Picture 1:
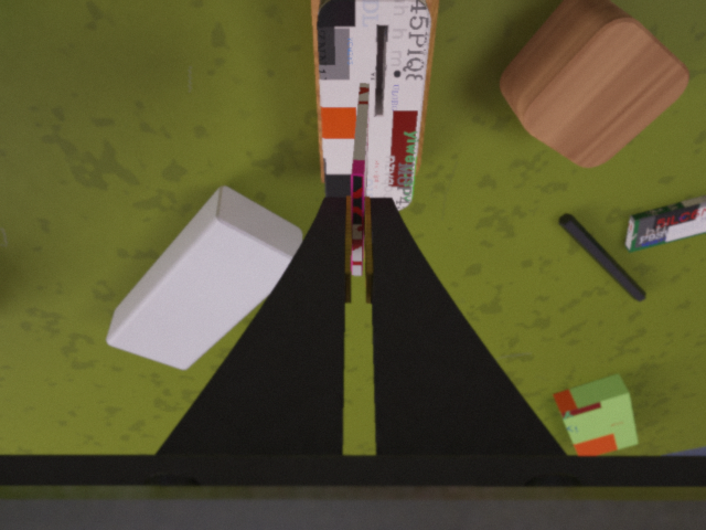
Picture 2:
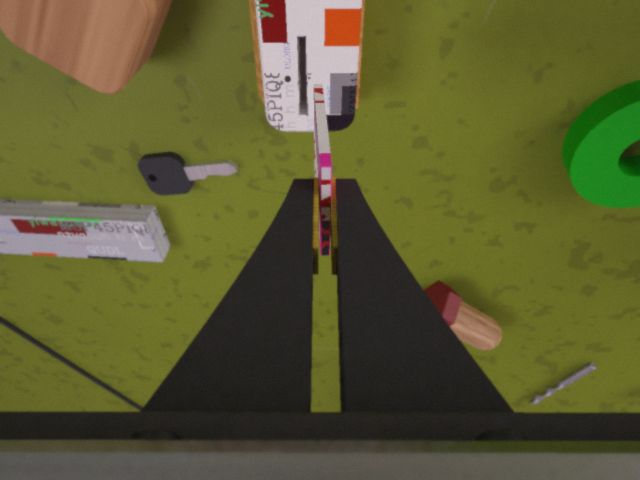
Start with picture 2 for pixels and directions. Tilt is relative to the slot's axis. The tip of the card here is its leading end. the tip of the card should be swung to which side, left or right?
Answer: right
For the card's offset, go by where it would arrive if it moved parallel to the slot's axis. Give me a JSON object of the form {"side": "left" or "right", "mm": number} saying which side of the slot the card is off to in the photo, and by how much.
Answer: {"side": "right", "mm": 4.7}
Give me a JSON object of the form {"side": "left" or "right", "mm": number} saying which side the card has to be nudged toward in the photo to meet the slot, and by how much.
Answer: {"side": "left", "mm": 4.7}
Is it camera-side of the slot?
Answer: Yes.
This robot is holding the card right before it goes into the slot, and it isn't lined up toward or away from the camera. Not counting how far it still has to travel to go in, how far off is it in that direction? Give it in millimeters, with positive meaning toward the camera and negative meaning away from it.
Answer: +1.0 mm
